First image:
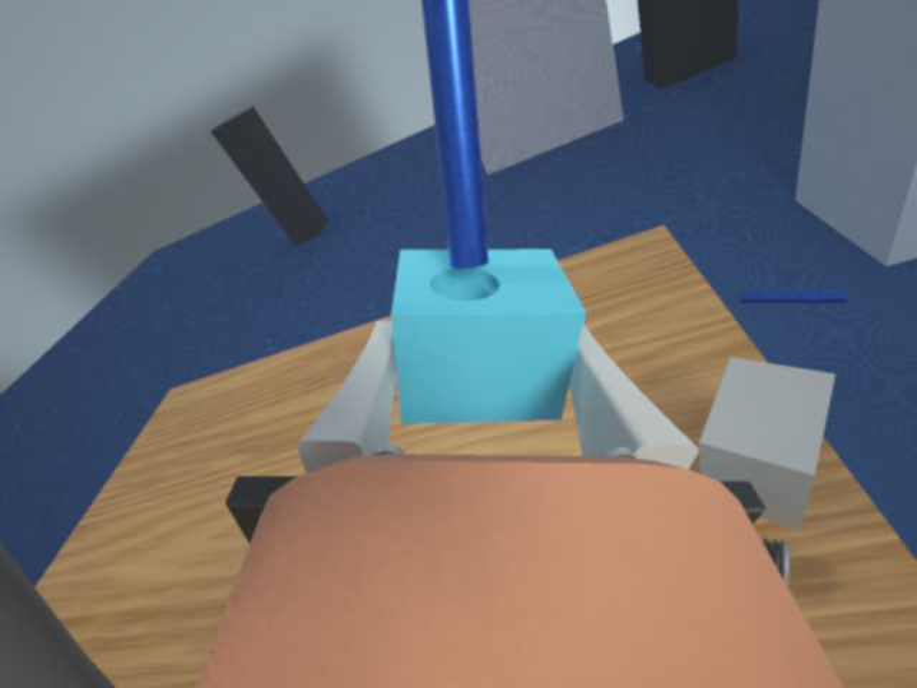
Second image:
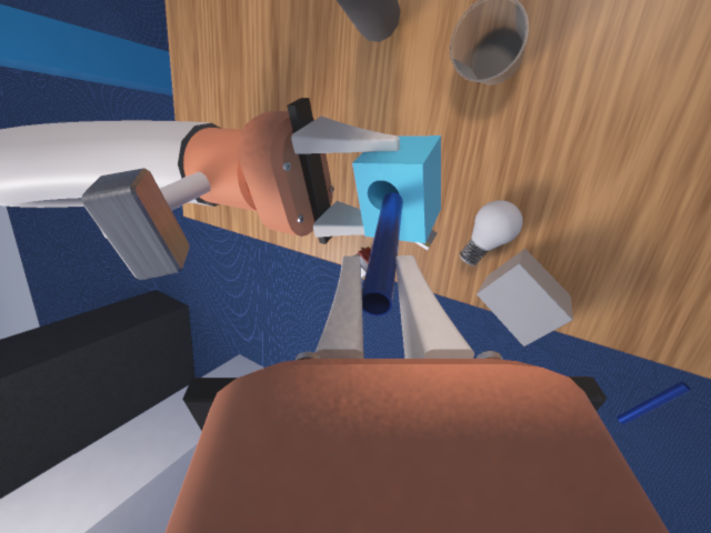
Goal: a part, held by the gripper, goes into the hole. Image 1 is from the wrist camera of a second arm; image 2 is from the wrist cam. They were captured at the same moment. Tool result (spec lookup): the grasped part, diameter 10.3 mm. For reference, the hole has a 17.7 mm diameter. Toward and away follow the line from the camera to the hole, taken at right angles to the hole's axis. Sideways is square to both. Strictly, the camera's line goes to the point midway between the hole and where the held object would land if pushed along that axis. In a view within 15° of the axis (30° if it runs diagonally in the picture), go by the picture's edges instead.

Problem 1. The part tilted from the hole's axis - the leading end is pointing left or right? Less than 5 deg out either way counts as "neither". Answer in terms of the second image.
Left

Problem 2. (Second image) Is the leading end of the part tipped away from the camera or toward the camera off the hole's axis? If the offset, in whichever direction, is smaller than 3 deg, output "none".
Away

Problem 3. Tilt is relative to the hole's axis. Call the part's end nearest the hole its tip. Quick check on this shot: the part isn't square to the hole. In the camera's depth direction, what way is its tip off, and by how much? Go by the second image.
Away from the camera, 14°

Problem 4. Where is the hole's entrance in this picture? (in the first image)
(464, 283)

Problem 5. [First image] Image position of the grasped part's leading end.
(469, 264)

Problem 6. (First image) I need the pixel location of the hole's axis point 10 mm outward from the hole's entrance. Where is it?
(465, 245)

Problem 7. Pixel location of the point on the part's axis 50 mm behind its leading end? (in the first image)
(448, 37)

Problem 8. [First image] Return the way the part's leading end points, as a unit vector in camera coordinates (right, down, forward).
[0.10, 0.93, 0.35]

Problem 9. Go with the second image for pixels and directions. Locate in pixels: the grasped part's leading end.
(392, 202)

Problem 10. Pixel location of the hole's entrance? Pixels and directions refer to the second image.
(383, 196)

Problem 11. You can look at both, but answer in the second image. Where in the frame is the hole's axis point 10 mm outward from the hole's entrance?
(376, 206)

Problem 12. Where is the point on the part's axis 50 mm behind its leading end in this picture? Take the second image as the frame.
(383, 256)

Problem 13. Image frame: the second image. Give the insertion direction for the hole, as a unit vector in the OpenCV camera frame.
[0.40, -0.63, 0.66]

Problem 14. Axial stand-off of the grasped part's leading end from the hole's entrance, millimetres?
2 mm

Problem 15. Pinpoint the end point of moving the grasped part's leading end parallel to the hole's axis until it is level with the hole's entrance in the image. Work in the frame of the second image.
(394, 199)

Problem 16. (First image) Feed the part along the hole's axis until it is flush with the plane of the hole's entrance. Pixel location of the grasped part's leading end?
(469, 273)
